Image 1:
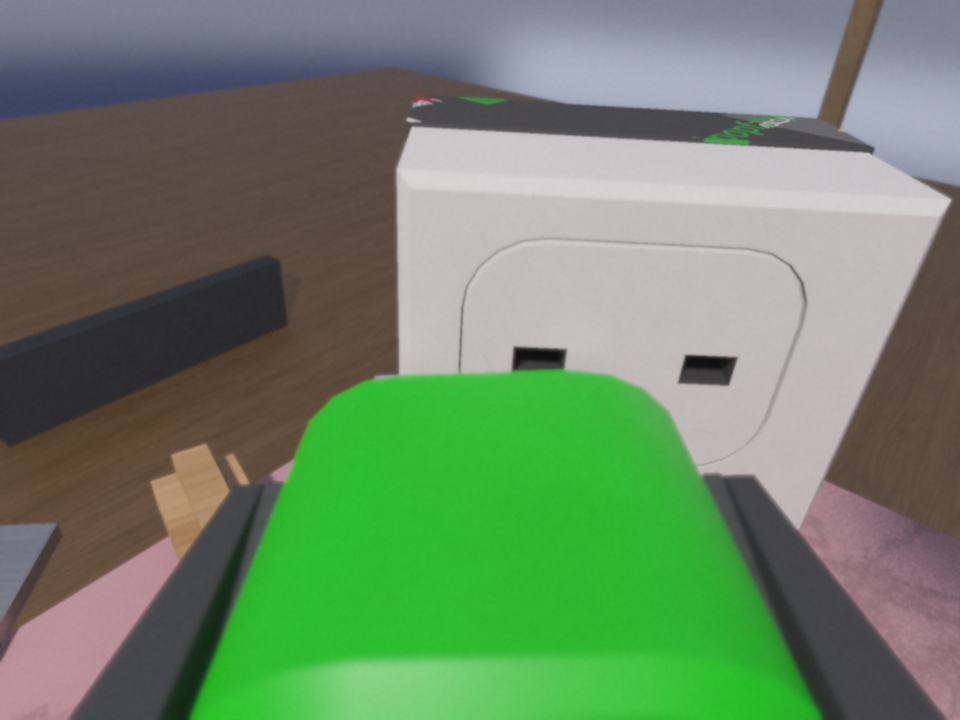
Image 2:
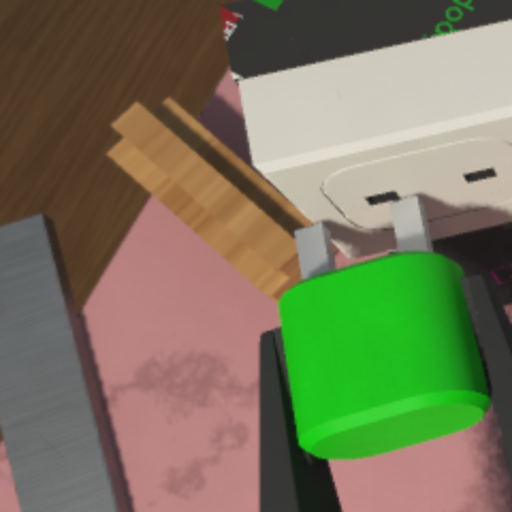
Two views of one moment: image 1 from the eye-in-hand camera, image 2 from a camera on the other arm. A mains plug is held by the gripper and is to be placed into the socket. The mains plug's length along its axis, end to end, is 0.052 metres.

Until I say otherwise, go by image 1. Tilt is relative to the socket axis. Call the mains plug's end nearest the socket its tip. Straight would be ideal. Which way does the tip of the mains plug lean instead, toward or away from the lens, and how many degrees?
Away from the lens, 5°
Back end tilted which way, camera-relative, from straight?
Toward the camera.
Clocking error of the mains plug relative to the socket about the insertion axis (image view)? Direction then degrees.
CCW 5 deg
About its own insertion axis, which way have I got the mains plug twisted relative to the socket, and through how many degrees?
Counterclockwise, through 5 degrees.
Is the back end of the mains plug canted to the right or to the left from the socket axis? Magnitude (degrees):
2° right
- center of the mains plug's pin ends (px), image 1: (487, 384)
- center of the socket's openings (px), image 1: (623, 366)
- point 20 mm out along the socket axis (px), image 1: (658, 472)
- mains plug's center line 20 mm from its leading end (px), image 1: (490, 482)
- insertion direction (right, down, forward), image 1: [0.00, -0.54, 0.84]
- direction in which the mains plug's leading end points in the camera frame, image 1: [-0.01, -0.47, 0.88]
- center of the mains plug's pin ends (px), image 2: (359, 215)
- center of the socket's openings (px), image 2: (431, 186)
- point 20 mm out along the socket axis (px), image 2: (449, 268)
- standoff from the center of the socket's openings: 1.4 mm
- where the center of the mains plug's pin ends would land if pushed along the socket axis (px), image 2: (358, 210)
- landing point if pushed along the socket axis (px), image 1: (486, 378)
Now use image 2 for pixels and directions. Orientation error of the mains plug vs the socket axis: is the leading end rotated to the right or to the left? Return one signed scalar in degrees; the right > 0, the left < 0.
1
